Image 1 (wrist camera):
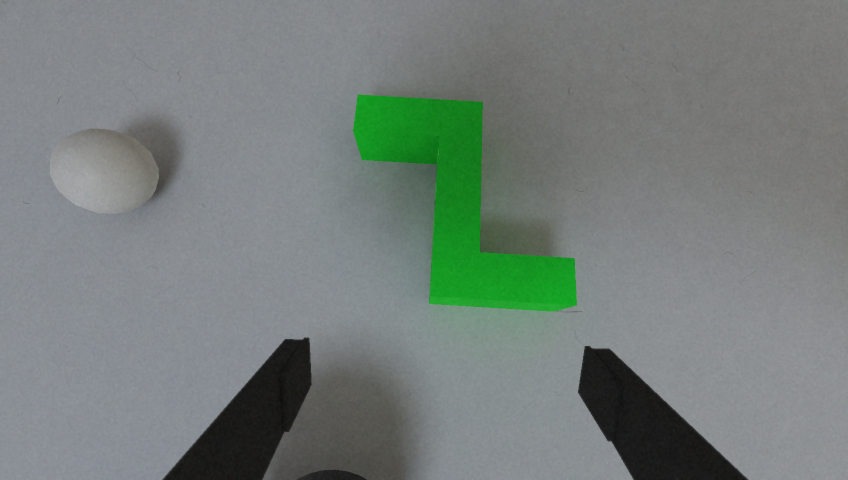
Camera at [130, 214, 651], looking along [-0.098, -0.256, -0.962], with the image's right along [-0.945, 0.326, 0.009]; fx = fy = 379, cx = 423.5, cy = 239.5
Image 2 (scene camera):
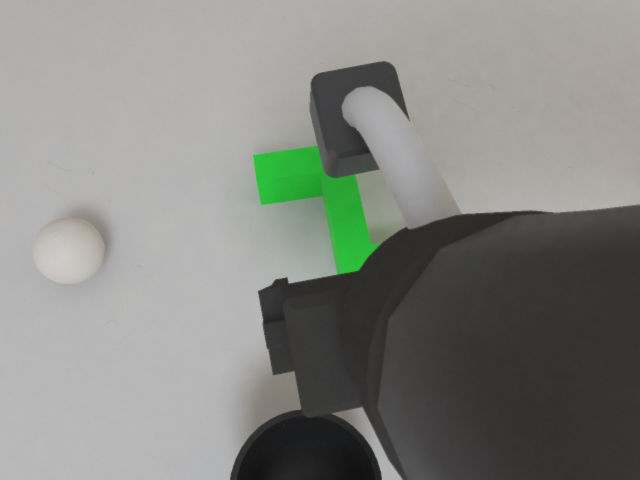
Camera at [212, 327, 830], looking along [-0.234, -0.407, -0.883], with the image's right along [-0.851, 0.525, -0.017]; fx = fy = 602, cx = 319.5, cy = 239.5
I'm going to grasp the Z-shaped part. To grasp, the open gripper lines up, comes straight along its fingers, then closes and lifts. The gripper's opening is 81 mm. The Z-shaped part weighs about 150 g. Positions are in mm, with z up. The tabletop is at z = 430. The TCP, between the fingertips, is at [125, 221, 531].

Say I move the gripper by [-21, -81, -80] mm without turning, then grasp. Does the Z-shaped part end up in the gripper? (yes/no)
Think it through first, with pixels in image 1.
Open fingertips: [351, 201] and [494, 206]
Their height above the table: 21 mm
Way in: clear.
The fingers overlap it by 20 mm from their tips.
Width at the pads: 23 mm
Once gripped, the pads press on it head-on.
Weight: about 150 g
Center of mass: [455, 203]
The pads can hold that.
Answer: yes

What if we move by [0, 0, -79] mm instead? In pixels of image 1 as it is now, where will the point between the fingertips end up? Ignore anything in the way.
[435, 358]

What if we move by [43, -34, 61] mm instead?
[140, 261]
